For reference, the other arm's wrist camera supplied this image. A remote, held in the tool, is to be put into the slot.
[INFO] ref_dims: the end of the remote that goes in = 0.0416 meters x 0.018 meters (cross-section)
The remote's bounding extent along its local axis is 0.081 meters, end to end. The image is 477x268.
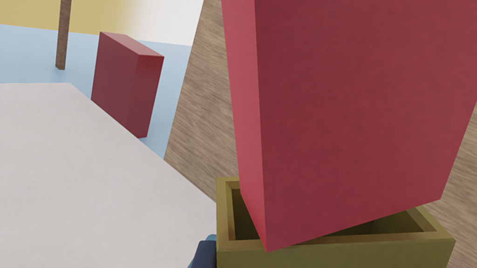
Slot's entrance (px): (319, 203)
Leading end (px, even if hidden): (335, 199)
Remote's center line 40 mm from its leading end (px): (356, 28)
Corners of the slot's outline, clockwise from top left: (231, 184), (384, 179), (426, 226), (235, 235)
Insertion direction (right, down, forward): [-0.01, 0.91, 0.42]
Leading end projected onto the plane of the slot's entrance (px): (333, 212)
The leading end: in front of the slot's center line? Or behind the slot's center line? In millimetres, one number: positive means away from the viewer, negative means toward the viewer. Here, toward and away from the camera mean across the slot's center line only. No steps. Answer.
-3
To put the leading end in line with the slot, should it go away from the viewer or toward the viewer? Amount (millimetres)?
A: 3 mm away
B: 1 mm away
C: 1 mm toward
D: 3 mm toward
A
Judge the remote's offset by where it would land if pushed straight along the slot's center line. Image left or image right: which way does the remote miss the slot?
Image right
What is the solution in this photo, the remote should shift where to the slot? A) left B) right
A
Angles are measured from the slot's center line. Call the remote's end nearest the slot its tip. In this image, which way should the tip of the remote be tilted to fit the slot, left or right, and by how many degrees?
Left, 2 degrees
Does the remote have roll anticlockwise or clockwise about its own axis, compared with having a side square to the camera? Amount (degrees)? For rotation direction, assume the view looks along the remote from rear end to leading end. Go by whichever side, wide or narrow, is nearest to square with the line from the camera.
Anticlockwise, 35°
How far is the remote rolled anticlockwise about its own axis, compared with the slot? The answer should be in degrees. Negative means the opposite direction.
12
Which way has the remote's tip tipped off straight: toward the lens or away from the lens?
Away from the lens, by 10°.
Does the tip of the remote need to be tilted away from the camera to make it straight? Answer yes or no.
no
